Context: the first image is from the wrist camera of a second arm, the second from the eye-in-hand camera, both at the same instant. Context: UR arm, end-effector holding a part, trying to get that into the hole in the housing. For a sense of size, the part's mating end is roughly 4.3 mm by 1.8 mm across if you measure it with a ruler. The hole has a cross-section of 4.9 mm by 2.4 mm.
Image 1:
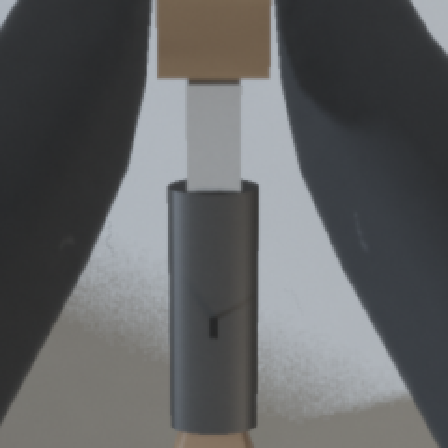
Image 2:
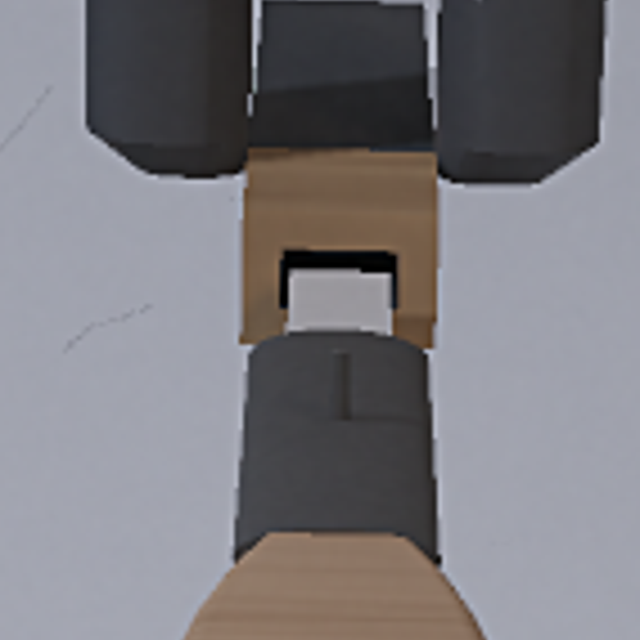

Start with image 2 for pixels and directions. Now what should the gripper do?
It's lined up and straight, so slide it straight in.
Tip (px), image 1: (213, 79)
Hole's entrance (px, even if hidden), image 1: (213, 60)
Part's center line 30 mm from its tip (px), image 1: (213, 390)
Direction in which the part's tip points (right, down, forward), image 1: [0.00, -0.91, -0.41]
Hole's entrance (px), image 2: (339, 280)
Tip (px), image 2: (339, 290)
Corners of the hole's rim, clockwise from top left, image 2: (283, 251), (396, 254), (394, 308), (282, 305)
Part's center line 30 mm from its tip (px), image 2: (337, 526)
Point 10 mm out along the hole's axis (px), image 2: (338, 348)
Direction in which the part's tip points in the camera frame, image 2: [0.01, -0.41, 0.91]
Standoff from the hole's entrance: 1.6 mm
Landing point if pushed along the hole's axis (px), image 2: (339, 280)
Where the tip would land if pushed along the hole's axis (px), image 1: (213, 60)
